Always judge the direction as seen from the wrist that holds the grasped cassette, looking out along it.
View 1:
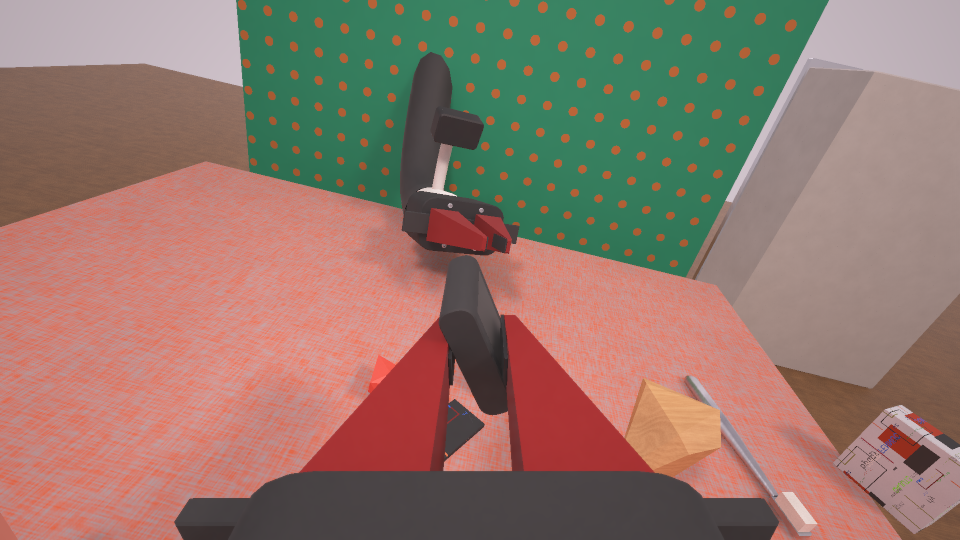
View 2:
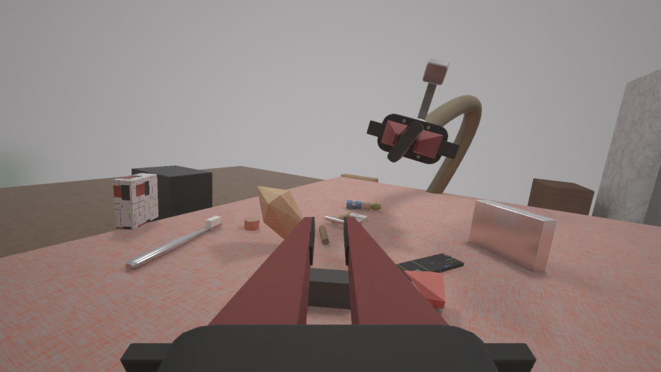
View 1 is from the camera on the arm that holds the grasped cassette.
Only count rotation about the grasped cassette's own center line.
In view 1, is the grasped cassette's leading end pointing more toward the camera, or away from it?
away
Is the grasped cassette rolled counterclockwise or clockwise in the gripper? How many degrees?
counterclockwise, 20°
